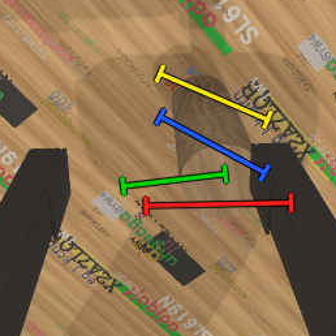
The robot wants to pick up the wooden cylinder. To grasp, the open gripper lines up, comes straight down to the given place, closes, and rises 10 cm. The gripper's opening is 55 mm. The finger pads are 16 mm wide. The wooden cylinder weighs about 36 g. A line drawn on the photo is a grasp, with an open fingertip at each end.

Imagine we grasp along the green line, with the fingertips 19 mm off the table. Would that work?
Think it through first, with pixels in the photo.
Open fingertips: [123, 186] and [225, 174]
Way in: clear.
Between the pads: nothing. They close 9 mm to the side of it.
Answer: No
